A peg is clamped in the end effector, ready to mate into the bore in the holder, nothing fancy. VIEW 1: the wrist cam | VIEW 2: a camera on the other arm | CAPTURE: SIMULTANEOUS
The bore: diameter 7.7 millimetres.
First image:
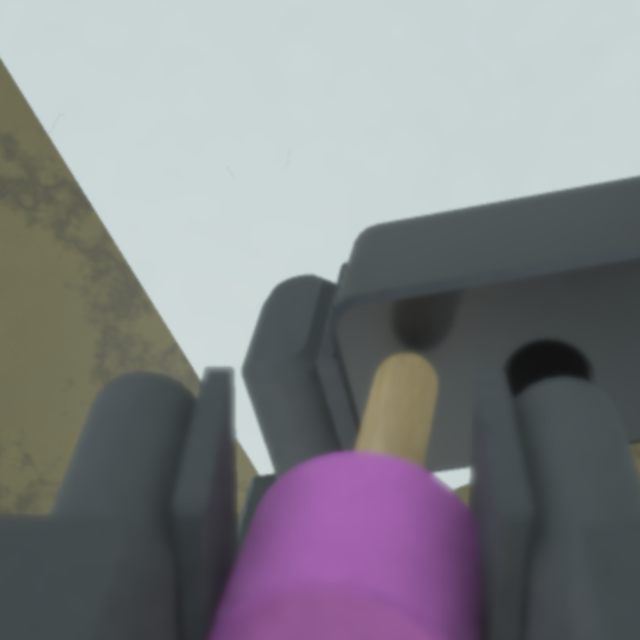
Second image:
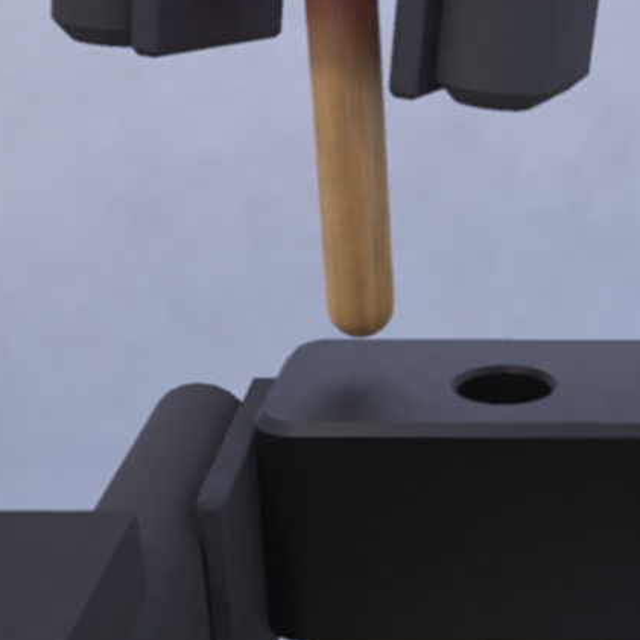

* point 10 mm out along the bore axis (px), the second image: (503, 266)

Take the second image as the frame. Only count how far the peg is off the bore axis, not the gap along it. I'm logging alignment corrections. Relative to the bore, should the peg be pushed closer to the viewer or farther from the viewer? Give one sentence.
It should be pushed closer to the viewer.
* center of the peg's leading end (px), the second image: (362, 335)
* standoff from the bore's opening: 2.6 mm

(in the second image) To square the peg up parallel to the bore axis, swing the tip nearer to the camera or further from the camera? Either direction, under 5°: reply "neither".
neither

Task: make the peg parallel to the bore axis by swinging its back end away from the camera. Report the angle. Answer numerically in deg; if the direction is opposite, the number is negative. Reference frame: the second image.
-0.4
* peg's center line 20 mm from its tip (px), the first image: (382, 486)
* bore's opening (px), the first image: (547, 380)
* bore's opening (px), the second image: (504, 384)
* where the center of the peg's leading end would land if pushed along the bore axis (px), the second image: (363, 363)
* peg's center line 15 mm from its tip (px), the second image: (351, 159)
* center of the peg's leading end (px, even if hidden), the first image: (409, 370)
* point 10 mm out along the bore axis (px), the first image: (548, 434)

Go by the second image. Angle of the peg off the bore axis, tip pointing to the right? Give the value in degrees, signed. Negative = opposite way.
1.1
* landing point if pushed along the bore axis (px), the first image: (411, 357)

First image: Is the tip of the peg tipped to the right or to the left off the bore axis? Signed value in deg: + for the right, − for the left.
1.2

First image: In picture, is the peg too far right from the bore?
No

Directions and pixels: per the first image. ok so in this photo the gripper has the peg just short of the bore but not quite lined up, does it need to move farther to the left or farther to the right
farther to the right
